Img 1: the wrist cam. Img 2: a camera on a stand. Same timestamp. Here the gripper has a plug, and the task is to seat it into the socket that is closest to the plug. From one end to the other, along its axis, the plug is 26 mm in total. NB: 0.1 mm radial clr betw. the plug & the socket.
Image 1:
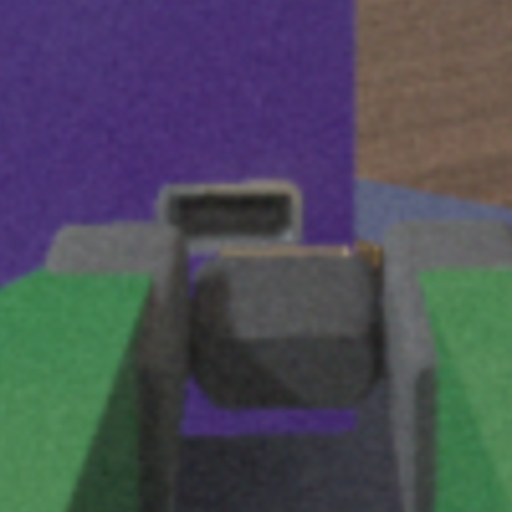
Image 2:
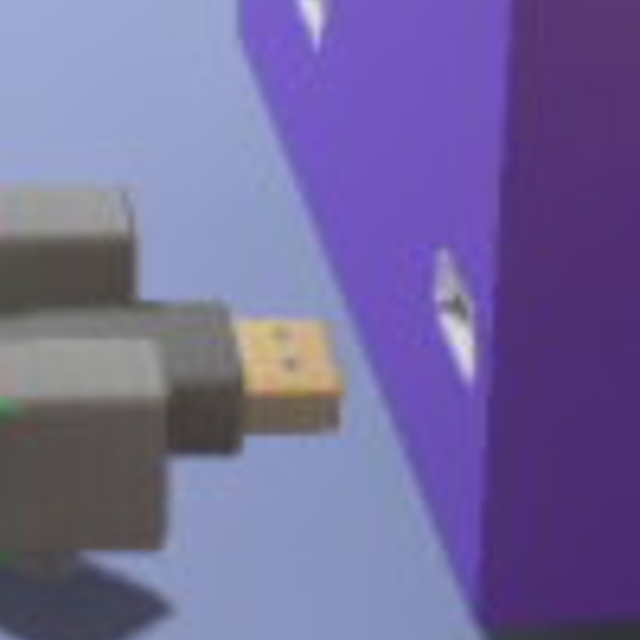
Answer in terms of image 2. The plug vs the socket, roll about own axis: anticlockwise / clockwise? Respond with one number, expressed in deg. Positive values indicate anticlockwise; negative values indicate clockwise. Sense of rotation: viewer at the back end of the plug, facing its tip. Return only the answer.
0.0
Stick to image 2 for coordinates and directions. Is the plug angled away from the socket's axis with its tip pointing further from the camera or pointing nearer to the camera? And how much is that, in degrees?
1.7 degrees nearer
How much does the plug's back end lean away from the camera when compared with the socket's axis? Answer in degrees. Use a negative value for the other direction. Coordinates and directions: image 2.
1.7
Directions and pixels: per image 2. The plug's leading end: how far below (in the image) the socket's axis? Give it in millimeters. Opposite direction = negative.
4
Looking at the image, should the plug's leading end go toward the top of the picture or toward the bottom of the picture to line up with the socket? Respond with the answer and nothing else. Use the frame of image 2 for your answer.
Up
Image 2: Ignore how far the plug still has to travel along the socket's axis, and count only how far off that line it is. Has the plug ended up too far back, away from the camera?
No
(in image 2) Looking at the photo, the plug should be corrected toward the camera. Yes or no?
No
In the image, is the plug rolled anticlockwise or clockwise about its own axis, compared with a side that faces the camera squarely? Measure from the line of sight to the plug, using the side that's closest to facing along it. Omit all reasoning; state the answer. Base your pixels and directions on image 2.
Clockwise
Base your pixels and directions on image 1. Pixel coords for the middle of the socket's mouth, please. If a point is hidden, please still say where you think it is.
(230, 217)
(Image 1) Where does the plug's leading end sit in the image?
(285, 271)
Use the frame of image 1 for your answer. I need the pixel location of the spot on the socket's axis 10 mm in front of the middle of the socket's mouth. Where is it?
(232, 250)
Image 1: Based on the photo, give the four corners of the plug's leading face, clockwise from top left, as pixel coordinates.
(220, 246), (350, 245), (350, 295), (220, 296)
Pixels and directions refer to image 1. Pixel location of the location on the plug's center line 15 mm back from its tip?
(286, 325)
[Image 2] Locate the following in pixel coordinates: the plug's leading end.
(330, 375)
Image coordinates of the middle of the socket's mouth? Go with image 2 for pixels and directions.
(456, 316)
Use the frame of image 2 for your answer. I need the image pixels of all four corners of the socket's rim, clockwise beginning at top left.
(442, 255), (473, 323), (470, 379), (439, 309)
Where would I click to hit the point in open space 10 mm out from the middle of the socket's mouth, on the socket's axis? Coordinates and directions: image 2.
(321, 324)
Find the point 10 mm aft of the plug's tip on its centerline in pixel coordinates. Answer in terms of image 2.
(192, 378)
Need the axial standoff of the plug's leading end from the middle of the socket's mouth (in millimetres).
10
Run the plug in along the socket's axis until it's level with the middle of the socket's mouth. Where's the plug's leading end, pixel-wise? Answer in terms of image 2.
(467, 367)
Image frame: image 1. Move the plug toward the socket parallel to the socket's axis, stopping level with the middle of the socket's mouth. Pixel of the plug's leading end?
(280, 237)
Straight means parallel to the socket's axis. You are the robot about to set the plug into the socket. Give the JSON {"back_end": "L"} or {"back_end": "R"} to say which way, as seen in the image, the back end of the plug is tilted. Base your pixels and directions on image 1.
{"back_end": "L"}
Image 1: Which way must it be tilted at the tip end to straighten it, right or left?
left
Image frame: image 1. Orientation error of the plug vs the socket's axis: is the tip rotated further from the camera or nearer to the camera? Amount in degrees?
1.4 degrees further
